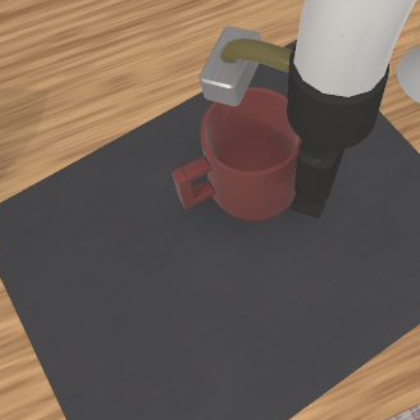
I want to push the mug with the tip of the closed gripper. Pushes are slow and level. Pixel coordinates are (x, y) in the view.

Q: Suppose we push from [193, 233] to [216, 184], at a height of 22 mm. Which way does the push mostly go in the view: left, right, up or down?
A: up

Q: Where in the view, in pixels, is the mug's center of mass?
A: [246, 162]

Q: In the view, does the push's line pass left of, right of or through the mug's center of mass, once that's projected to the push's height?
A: Left of it

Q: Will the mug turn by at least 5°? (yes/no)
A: yes
